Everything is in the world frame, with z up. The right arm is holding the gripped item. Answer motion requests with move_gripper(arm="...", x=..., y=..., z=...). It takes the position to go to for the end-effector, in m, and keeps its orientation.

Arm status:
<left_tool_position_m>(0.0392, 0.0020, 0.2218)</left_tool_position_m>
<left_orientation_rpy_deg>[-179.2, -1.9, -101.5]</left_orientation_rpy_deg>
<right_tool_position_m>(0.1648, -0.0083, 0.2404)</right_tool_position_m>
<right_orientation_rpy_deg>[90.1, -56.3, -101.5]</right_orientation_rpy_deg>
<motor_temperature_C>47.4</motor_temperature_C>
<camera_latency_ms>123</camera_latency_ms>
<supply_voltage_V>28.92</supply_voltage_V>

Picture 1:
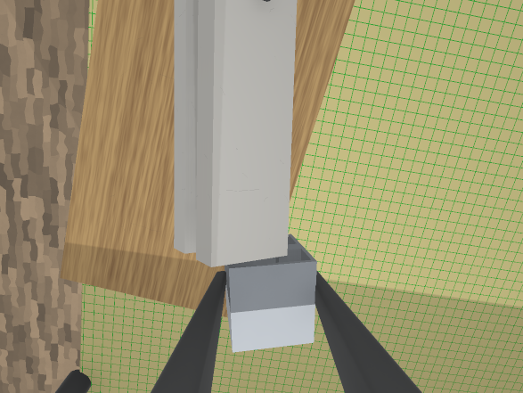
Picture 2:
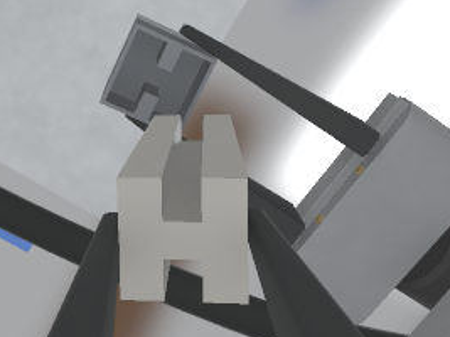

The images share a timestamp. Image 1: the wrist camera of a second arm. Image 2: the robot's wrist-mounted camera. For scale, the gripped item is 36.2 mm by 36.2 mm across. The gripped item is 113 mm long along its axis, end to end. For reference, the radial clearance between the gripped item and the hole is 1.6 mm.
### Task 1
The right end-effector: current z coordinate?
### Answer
0.2404
